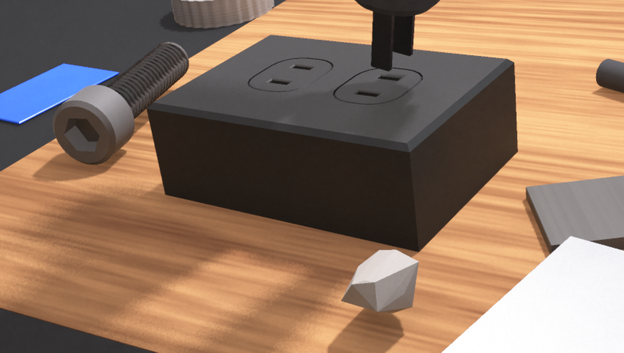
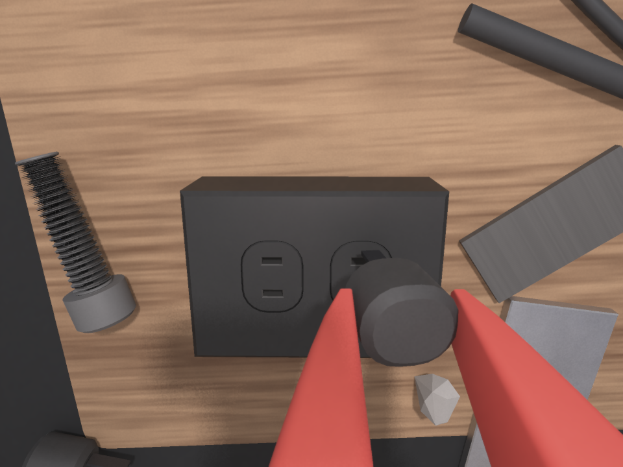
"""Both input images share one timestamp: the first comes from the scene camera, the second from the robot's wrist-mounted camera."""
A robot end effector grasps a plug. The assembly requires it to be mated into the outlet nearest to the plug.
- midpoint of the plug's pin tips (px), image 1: x=392, y=61
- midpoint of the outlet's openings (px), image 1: x=378, y=85
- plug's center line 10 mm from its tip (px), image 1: x=393, y=30
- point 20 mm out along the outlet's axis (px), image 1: x=371, y=21
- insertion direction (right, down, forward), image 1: [0.13, 0.89, 0.45]
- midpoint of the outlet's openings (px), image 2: x=361, y=278
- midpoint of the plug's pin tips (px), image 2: x=369, y=269
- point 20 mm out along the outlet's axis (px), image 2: x=366, y=301
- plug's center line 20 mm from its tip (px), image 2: x=386, y=293
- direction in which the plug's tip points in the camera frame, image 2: [-0.14, -0.28, 0.95]
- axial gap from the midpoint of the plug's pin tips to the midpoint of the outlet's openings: 5.8 mm
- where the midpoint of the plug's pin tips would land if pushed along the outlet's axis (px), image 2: x=367, y=263
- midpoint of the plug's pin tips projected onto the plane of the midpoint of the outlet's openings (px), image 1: x=393, y=79

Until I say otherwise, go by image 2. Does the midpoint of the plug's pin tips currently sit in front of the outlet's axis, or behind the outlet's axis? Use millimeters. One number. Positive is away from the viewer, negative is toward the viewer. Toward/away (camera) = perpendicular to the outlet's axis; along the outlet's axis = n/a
-4.9

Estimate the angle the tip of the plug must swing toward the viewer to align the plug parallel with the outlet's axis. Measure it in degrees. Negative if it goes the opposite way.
-2

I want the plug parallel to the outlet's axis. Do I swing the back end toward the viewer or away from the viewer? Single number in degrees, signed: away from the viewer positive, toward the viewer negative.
-2

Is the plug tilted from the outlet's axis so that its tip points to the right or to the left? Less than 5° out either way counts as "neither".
left
